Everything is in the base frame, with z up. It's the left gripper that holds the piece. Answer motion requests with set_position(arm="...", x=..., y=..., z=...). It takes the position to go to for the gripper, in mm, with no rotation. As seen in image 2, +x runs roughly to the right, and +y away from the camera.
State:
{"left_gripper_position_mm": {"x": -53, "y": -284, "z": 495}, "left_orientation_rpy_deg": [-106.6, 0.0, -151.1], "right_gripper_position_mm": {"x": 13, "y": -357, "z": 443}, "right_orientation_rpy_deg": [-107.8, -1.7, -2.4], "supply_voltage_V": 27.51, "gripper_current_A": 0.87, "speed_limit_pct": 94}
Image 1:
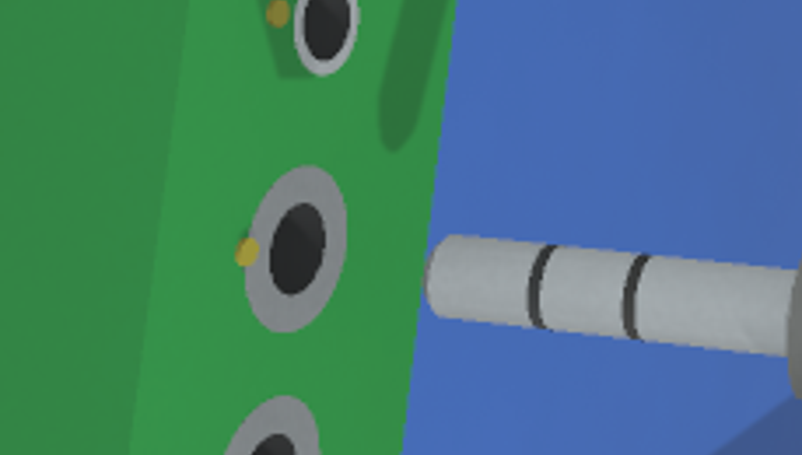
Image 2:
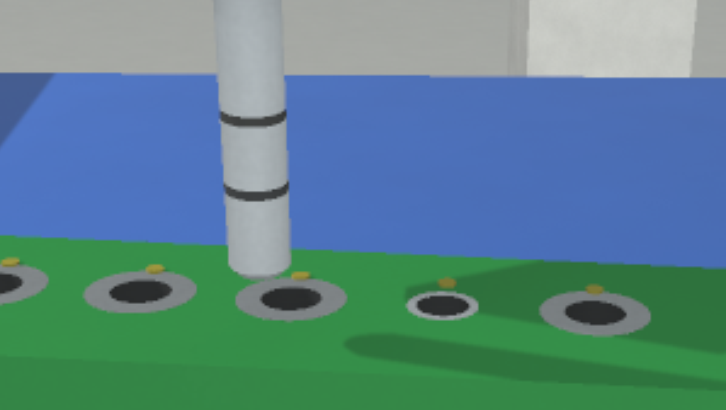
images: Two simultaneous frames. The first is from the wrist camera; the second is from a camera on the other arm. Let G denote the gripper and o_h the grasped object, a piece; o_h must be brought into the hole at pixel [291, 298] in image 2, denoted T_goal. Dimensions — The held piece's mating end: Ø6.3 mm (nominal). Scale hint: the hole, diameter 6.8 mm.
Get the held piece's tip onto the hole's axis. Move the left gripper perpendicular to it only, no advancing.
set_position(arm="left", x=-51, y=-276, z=495)
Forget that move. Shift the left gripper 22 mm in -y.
set_position(arm="left", x=-53, y=-306, z=495)
